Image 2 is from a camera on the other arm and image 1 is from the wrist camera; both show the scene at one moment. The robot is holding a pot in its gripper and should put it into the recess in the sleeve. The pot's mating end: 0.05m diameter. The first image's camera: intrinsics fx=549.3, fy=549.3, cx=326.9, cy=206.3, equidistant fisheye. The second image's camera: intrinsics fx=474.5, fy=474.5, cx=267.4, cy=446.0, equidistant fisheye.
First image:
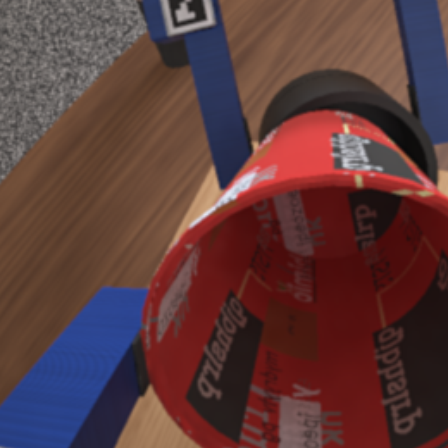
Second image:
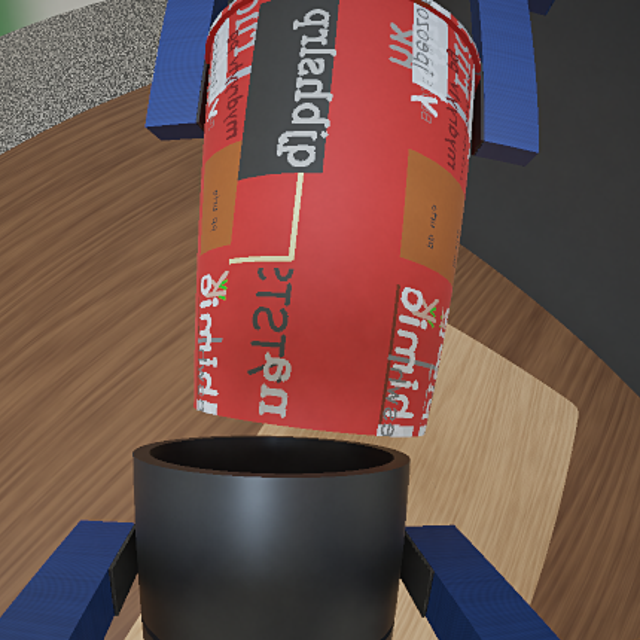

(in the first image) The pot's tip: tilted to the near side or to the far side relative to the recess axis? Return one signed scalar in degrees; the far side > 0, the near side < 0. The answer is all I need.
2

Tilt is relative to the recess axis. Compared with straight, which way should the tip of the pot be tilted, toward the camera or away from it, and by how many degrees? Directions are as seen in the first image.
Toward the camera, 2°

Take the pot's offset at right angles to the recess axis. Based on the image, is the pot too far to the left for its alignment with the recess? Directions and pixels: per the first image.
Yes

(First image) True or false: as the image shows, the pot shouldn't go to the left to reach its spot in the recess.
True

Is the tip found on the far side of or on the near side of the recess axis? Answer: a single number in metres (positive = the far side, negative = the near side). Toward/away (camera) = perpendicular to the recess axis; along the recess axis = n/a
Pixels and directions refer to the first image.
-0.0037

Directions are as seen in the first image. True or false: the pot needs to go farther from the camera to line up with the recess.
True

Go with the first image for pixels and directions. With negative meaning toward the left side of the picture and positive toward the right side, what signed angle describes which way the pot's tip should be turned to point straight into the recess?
-5°

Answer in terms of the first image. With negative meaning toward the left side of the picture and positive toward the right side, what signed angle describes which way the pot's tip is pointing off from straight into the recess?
+5°
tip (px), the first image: [327, 188]
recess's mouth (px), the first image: [349, 182]
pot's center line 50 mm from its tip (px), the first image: [331, 261]
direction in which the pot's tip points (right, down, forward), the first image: [-0.02, -0.37, 0.93]
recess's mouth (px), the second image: [271, 450]
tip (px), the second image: [309, 417]
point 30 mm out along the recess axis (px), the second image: [274, 315]
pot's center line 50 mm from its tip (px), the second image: [332, 197]
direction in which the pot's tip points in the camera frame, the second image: [-0.11, 0.98, 0.15]
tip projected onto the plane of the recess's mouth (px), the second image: [308, 452]
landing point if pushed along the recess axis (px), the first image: [324, 180]
